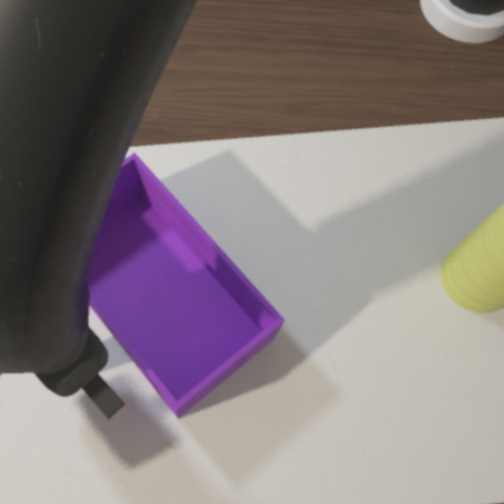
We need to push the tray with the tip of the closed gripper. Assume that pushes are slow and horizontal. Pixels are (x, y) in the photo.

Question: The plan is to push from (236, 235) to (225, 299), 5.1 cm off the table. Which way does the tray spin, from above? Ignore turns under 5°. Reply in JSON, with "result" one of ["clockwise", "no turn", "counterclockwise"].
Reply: {"result": "clockwise"}
